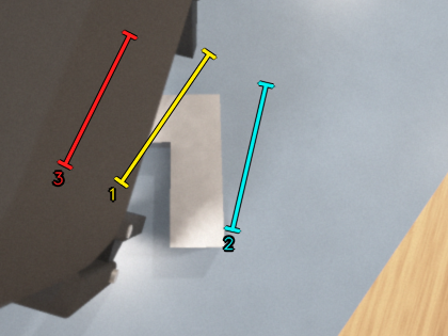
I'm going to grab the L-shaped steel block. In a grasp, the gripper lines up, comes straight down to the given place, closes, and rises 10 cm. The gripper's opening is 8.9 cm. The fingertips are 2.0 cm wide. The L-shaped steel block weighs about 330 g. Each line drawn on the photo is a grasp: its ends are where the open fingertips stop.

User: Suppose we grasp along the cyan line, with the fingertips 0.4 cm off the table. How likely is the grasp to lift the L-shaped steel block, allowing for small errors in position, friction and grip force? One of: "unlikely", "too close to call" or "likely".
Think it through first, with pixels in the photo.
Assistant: Open fingertips: (232, 229) and (266, 84)
Way in: a finger hits the L-shaped steel block at (216, 225).
Answer: unlikely
